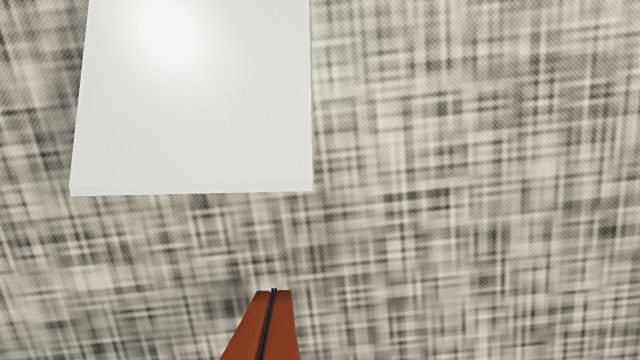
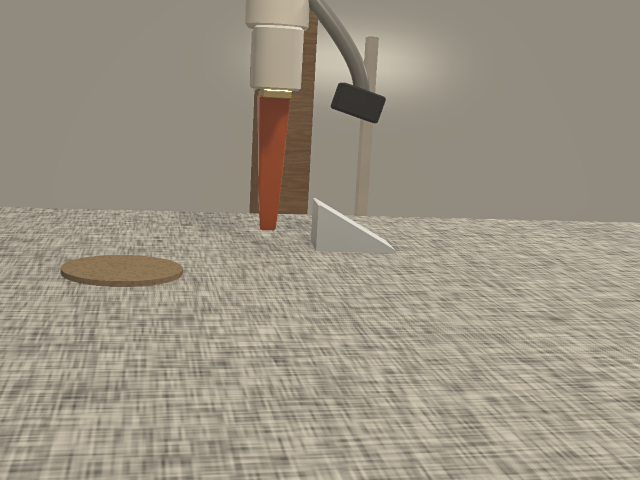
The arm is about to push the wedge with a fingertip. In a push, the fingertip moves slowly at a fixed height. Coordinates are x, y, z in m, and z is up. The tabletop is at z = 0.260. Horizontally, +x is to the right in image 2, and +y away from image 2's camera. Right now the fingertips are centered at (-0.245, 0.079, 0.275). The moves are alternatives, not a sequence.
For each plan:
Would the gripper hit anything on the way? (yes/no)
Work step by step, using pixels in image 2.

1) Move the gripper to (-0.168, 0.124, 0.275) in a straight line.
Path of the gripper's tip: (267, 229) to (353, 225)
Height above the table: 0.015 m to 0.015 m
After 0.037 m, a finger hits the wedge at (314, 200).
Answer: yes

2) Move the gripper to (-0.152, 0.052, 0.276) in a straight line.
Path of the gripper's tip: (267, 229) to (376, 240)
Height above the table: 0.015 m to 0.016 m
After 0.037 m, a finger hits the wedge at (318, 205).
Answer: yes
